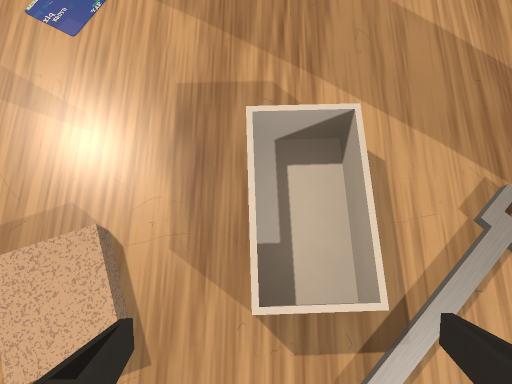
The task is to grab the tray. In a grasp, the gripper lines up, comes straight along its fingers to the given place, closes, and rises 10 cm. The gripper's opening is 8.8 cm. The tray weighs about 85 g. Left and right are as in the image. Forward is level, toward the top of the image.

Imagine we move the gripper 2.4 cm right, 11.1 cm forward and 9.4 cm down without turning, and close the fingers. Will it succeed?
Yes.

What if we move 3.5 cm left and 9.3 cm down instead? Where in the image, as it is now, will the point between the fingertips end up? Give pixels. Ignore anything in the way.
(205, 317)

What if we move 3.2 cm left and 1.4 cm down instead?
(185, 327)

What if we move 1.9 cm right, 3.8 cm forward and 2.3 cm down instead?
(328, 220)
